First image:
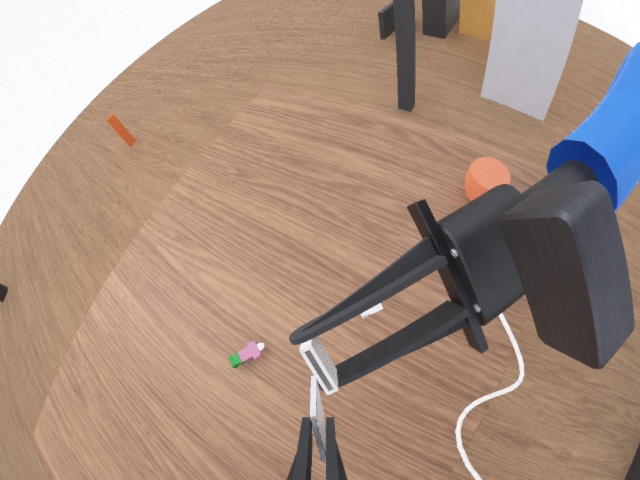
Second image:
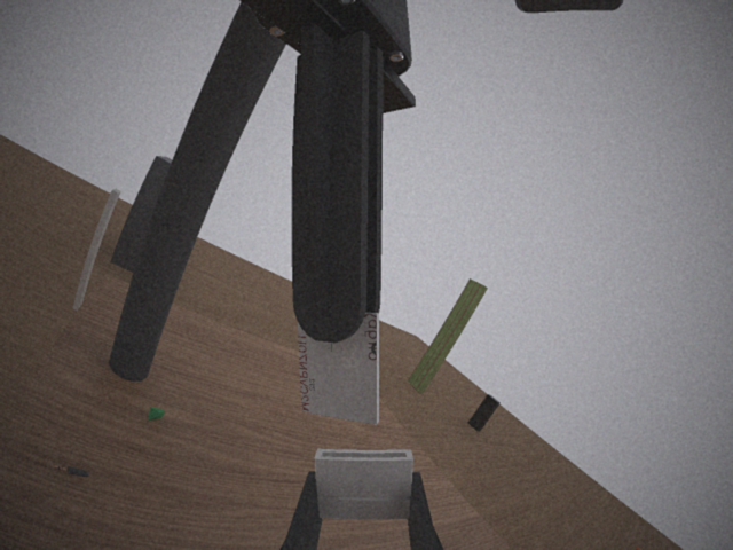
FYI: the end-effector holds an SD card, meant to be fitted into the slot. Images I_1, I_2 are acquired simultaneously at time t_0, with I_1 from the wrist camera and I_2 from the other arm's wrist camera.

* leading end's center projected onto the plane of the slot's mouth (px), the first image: (318, 386)
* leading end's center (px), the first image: (318, 397)
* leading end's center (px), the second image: (339, 417)
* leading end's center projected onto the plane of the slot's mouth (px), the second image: (340, 447)
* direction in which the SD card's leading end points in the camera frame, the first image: [-0.01, -0.02, 1.00]
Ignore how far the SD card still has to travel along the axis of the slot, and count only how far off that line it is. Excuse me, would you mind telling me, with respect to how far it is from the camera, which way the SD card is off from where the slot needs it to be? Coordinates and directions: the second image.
Too far from the camera
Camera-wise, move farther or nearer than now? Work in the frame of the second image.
Nearer
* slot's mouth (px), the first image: (319, 371)
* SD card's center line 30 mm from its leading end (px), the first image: (318, 437)
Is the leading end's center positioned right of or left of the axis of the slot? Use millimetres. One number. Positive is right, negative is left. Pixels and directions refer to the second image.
-7.0
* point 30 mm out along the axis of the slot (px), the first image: (318, 405)
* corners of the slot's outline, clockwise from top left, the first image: (304, 352), (309, 349), (333, 389), (328, 391)
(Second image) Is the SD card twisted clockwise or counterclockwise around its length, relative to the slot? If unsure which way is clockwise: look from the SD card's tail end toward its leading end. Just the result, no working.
clockwise
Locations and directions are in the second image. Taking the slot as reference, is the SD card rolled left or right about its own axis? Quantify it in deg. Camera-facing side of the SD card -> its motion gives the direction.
left, 18°
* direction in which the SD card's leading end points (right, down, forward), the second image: [0.01, 1.00, 0.02]
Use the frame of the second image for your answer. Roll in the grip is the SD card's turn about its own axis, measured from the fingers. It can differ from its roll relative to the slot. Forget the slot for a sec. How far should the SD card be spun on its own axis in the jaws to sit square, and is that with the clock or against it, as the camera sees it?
9 degrees with the clock
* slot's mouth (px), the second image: (363, 455)
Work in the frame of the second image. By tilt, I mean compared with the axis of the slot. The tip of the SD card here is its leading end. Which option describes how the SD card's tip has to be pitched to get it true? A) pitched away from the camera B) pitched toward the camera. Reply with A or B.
B
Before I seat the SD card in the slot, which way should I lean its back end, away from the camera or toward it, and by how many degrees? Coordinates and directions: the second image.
Away from the camera, by 2 degrees.
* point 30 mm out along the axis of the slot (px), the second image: (363, 358)
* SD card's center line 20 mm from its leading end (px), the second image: (337, 353)
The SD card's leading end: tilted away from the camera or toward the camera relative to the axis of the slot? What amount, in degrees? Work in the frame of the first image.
away, 1°
